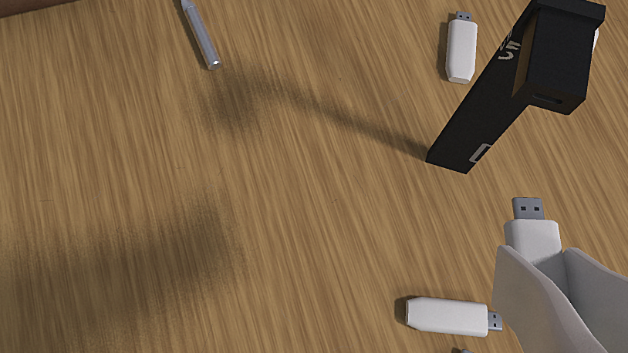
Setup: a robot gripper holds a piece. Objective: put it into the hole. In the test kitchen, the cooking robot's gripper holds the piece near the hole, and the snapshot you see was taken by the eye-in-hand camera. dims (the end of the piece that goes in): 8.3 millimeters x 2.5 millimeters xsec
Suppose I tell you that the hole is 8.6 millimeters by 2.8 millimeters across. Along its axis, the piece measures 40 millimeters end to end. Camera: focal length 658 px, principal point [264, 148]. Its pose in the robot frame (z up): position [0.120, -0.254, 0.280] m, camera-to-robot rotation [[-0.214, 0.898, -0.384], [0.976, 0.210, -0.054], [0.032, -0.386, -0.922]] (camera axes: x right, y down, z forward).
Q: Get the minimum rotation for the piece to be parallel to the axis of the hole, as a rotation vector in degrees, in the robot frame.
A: [0, 1, -16]
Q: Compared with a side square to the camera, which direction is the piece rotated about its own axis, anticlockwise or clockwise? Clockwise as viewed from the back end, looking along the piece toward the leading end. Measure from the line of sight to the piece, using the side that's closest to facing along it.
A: Clockwise
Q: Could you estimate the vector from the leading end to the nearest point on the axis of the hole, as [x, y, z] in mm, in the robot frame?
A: [0.0, -0.1, 4.0]
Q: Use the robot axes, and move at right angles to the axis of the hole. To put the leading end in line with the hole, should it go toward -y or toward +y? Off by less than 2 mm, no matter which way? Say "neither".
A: neither
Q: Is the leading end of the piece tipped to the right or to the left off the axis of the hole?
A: Left
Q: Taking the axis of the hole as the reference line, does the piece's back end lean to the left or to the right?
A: Right
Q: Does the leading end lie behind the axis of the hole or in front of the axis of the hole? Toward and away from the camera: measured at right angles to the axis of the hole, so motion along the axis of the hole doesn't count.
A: Behind
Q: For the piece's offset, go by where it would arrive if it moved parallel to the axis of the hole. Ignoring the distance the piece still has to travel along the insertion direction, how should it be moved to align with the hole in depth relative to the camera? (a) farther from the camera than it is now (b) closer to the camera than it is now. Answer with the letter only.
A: b
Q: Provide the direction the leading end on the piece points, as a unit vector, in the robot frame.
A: [-0.98, -0.19, -0.02]
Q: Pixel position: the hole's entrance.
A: [547, 98]
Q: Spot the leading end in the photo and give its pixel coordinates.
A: [526, 198]
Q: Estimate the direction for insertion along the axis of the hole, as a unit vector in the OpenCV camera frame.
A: [0.30, -0.88, 0.38]
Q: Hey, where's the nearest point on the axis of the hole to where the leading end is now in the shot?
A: [531, 193]
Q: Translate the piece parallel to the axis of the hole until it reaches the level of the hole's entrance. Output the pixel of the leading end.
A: [542, 105]
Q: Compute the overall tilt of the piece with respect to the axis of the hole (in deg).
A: 16°
